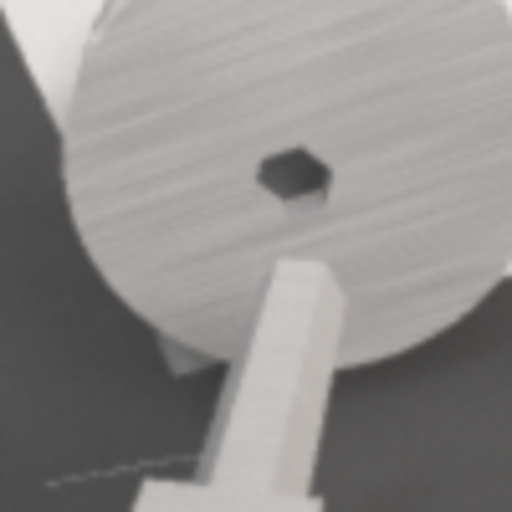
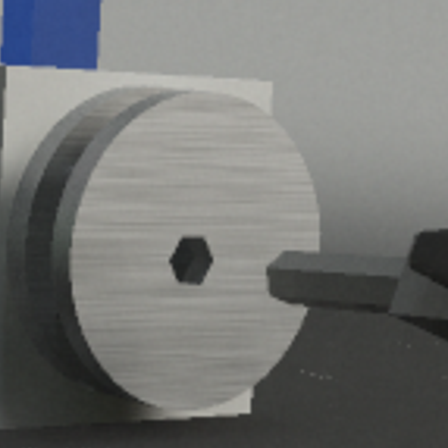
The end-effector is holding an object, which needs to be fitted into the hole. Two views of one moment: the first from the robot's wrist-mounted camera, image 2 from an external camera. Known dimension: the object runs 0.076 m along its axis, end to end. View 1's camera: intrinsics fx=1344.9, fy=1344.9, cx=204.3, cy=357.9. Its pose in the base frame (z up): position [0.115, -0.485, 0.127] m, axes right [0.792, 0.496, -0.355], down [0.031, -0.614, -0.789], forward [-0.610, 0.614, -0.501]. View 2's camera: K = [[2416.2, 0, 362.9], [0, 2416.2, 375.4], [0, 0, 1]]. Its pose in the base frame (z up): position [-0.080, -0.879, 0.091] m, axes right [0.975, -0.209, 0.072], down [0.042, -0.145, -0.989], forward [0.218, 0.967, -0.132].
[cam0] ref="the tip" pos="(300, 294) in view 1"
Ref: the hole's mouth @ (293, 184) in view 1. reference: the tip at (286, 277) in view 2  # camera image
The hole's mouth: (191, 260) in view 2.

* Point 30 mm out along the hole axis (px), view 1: (301, 282)
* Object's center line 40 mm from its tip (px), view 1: (253, 474)
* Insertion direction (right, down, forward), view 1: [0.02, -0.54, 0.84]
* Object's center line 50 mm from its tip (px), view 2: (421, 287)
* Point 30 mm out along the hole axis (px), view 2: (278, 276)
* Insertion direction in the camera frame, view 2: [-0.68, -0.15, 0.72]
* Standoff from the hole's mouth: 33.0 mm
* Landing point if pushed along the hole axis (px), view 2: (190, 260)
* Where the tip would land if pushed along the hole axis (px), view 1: (291, 184)
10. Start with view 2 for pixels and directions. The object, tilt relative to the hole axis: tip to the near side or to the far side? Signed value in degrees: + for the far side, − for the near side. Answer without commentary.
9.0
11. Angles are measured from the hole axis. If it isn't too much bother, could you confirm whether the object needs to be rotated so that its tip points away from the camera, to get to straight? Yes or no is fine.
No
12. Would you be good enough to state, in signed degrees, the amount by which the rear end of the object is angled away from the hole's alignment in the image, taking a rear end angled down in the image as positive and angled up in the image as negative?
-3.1°
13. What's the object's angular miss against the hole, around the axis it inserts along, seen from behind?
20.8 degrees clockwise
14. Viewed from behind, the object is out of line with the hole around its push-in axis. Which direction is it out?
Clockwise
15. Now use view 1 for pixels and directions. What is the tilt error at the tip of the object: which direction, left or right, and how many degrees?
Right, 9.3°
